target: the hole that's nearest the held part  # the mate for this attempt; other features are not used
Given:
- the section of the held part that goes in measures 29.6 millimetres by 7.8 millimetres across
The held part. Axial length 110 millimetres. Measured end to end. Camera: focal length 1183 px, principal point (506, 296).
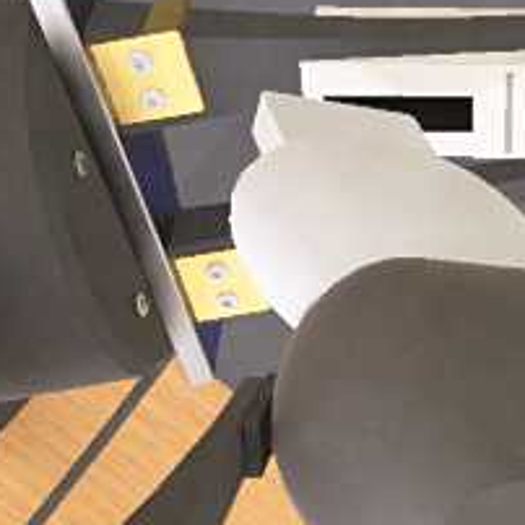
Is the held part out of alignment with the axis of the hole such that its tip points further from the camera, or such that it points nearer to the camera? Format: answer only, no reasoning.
Further

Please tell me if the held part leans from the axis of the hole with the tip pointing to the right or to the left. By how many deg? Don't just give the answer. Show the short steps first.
Tip at (332, 120)
50 mm back along its center line: (410, 267)
If it were straight, that would be at (295, 280)
The difference has a component of 110.7 px to the right
At about 6.55 px/mm, that's 110.7 / 6.55 = 16.9 mm
Its tail end leans asin(16.9 / 50) = 20° that way, so its tip points to the left
Answer: 20 degrees left

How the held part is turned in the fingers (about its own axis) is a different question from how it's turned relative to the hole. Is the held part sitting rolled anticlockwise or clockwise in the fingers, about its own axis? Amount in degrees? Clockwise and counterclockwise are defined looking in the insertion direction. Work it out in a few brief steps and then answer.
Across its tip, its midline runs from (259, 109) to (402, 131)
Square in the fingers, that would run from (257, 133) to (405, 109)
So it's rolled about 20° clockwise
Answer: 20 degrees clockwise

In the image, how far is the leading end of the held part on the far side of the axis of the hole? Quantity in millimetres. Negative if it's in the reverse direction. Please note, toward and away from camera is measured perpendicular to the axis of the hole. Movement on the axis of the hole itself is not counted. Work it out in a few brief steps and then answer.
Tip at (332, 120), hole at (399, 113)
Gap along the axis ≈ 13.5 mm
Pushed straight in, it lands at (340, 87)
Its miss has a component of 14.4 px nearer to the camera
Scale that way ≈ 4.5 px/mm
Offset = 14.4 / 4.5 = 3.2 mm
Answer: -3.2

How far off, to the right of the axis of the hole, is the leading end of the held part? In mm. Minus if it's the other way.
-12.2

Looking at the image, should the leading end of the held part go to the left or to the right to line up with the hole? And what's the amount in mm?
12.2 mm right

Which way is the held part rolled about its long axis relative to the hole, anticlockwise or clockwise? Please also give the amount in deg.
20 degrees clockwise

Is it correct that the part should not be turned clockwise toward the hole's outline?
Yes
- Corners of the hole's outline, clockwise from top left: (322, 94), (474, 96), (474, 132), (325, 131)
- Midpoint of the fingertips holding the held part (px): (493, 399)
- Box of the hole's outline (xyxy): [322, 94, 474, 132]
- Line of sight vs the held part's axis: 30 degrees
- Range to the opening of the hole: 23.9 cm
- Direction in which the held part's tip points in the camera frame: [-0.35, -0.57, 0.75]
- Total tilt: 20 degrees
